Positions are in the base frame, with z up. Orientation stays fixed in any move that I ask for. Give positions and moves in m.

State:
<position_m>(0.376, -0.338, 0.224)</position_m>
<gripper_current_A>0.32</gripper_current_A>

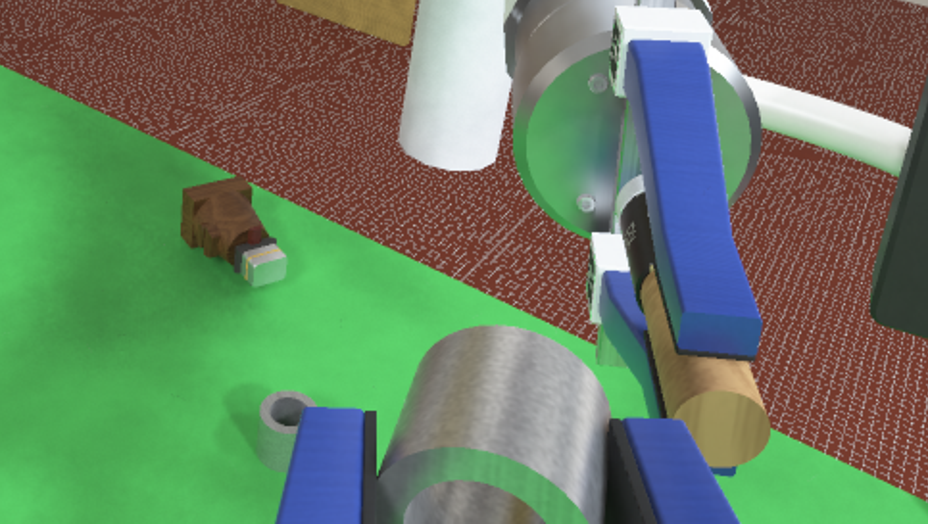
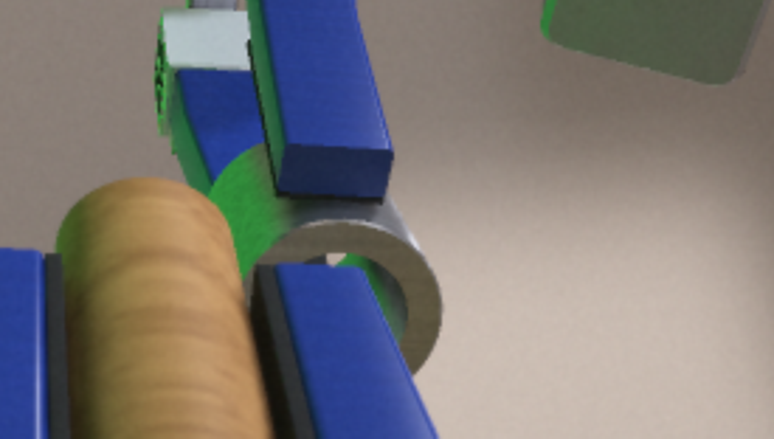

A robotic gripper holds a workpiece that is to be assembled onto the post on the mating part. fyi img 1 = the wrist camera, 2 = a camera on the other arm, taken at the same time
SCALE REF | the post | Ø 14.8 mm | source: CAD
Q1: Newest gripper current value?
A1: 0.32 A
